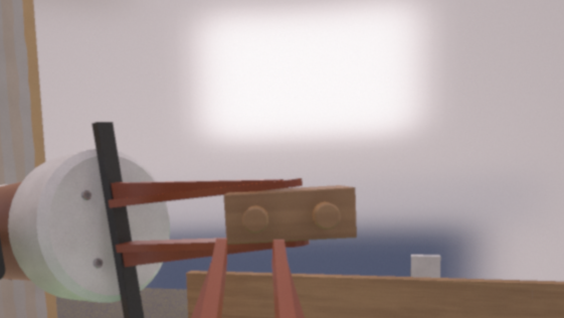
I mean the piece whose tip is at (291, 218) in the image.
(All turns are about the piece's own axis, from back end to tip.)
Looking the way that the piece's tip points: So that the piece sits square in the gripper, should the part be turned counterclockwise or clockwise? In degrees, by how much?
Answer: clockwise, 4 degrees
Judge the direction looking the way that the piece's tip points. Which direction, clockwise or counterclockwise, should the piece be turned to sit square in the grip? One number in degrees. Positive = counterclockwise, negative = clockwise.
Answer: -4
